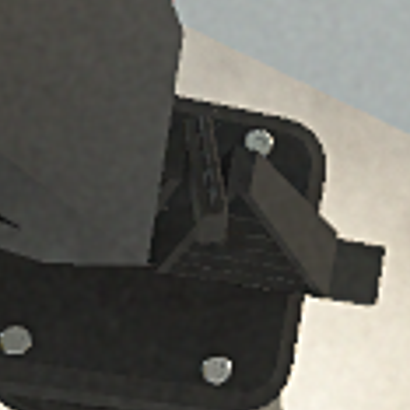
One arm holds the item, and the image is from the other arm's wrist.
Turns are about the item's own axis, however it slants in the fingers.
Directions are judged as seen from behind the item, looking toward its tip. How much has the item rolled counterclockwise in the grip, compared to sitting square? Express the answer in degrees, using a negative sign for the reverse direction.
-19.1

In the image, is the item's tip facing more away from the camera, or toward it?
Toward

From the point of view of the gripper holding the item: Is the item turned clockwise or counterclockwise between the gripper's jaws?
Clockwise
